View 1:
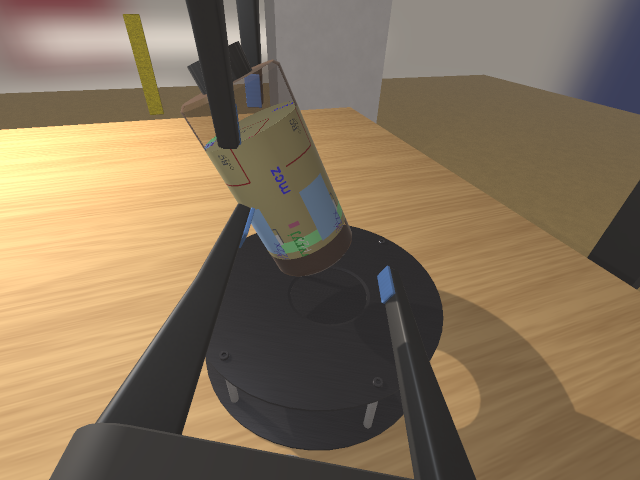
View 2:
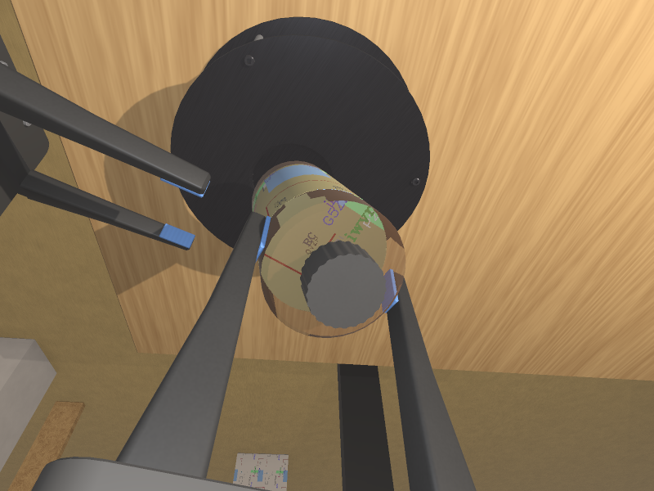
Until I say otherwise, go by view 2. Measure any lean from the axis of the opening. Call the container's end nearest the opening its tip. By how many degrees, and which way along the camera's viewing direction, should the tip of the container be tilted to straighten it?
22° toward the camera
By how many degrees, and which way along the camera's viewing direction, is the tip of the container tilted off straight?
22° away from the camera
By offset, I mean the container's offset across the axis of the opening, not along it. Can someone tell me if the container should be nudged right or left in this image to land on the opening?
It should be nudged left.
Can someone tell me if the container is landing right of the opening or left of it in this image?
It's landing right of it.
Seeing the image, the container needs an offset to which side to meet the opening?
The left
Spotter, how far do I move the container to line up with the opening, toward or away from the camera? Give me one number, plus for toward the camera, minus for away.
-9.6 mm
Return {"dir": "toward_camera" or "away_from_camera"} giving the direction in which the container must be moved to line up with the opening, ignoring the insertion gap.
{"dir": "away_from_camera"}
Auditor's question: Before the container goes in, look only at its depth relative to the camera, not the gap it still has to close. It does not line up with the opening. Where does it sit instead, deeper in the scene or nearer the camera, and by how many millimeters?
Nearer the camera, 9.6 mm
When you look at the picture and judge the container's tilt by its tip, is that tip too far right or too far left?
The tip is too far left.
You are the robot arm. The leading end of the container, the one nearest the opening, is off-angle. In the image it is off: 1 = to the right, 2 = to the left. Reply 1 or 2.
2
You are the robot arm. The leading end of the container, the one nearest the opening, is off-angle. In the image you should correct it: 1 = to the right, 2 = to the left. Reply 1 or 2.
1
